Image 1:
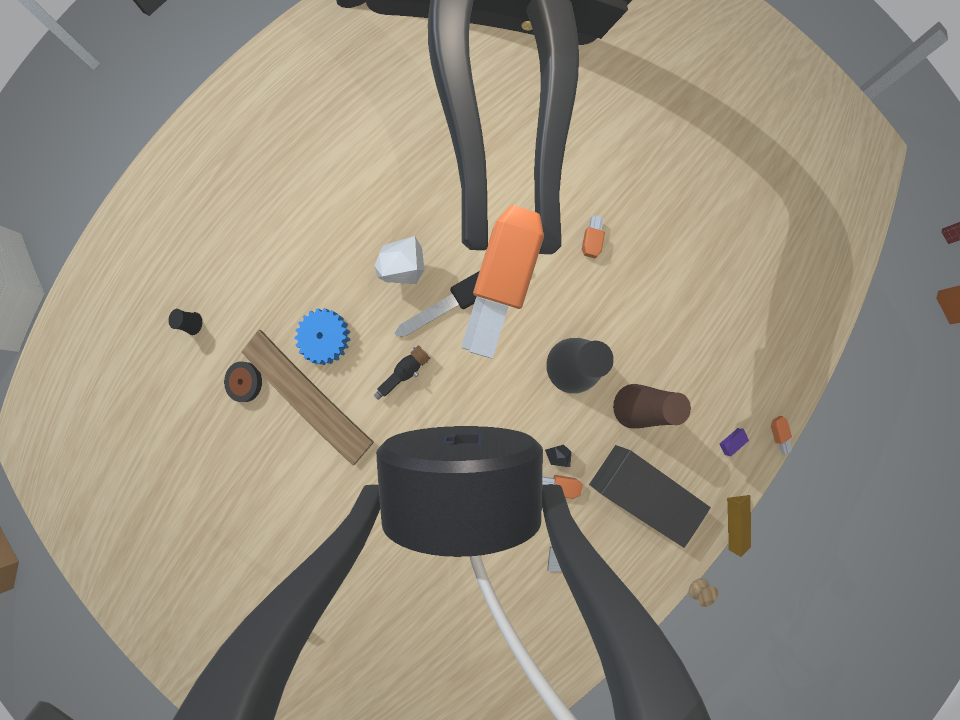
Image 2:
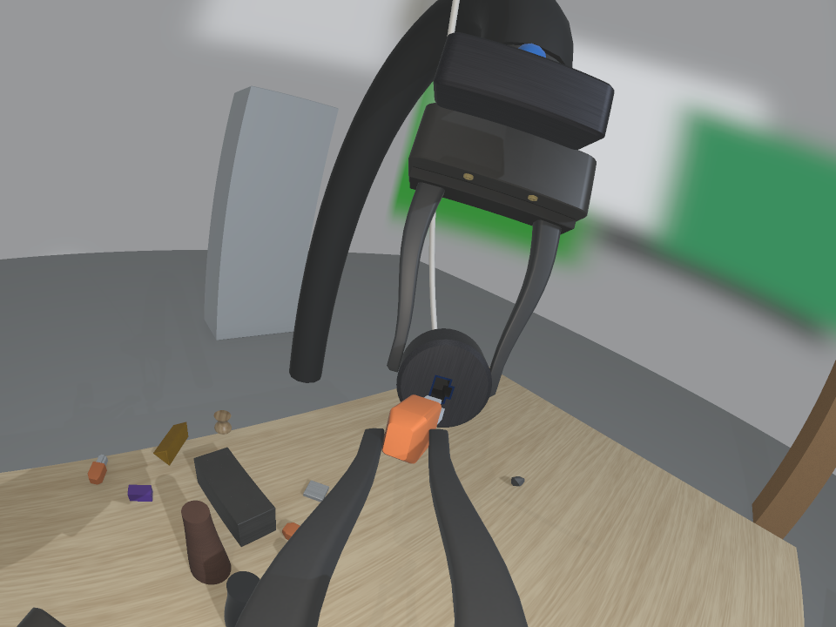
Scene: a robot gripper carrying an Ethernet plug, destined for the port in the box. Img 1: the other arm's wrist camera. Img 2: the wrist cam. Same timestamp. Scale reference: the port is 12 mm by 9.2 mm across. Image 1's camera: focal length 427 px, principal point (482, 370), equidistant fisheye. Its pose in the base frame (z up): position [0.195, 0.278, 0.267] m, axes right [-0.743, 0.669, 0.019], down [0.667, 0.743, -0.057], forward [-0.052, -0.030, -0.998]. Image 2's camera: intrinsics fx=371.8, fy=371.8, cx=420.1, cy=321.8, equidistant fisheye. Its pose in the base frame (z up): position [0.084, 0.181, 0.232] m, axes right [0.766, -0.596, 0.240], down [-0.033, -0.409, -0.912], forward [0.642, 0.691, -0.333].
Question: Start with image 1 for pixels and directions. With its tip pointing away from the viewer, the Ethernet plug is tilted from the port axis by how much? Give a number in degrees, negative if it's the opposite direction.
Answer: 7
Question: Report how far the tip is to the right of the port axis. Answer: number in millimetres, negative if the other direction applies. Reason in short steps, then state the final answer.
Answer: Tip at (480, 352), port at (466, 439)
Gap along the axis ≈ 24.9 mm
Pushed straight in, it lands at (481, 438)
Its miss has a component of 15.0 px to the right
Scale that way ≈ 3.46 px/mm
Offset = 15.0 / 3.46 = 4.3 mm
So: 4.3
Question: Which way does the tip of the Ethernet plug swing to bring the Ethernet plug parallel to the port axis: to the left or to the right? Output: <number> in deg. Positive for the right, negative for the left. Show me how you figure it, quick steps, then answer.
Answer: Tip at (480, 352)
30 mm back along its center line: (511, 250)
If it were straight, that would be at (478, 248)
The difference has a component of 32.0 px to the right
At about 3.54 px/mm, that's 32.0 / 3.54 = 9.0 mm
Its rear end leans asin(9.0 / 30) = 17° that way, so its tip points to the left
So: 17
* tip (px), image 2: (431, 410)
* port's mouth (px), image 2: (439, 389)
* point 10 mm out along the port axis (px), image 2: (440, 398)
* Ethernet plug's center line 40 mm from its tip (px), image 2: (399, 440)
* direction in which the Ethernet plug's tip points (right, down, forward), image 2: [0.29, -0.03, 0.96]
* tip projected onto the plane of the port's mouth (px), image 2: (431, 387)
